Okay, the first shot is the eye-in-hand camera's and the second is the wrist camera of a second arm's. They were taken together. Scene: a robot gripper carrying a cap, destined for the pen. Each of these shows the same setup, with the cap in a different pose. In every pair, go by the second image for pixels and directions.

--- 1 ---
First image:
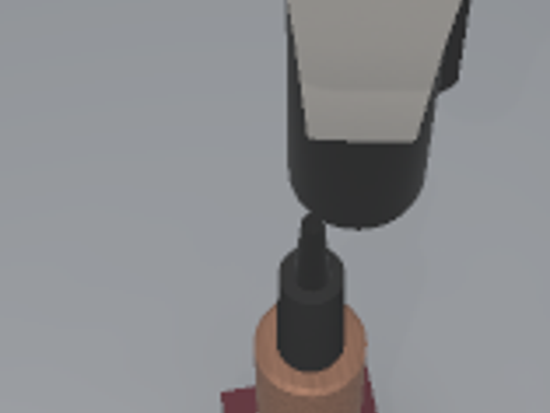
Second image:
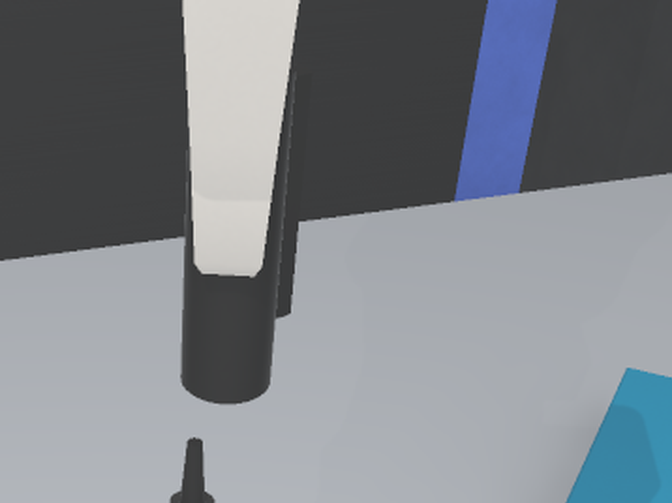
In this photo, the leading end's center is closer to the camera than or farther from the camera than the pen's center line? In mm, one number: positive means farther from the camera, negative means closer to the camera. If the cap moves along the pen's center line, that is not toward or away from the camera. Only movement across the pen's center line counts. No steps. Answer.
-0.2

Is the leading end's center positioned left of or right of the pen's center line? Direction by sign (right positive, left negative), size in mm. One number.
3.6

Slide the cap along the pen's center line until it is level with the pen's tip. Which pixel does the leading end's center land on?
(221, 444)

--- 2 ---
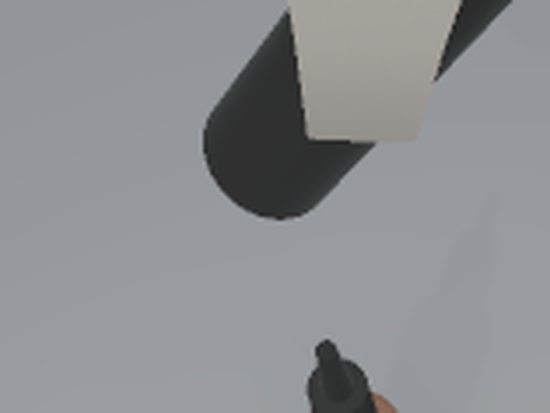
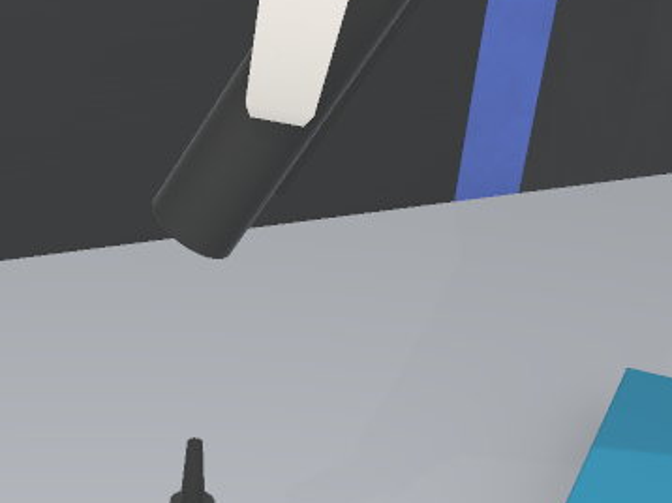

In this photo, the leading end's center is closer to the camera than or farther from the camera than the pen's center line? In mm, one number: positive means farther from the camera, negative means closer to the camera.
6.1

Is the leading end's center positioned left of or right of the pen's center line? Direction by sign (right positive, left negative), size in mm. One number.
-1.6

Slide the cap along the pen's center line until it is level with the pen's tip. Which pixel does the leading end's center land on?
(184, 417)
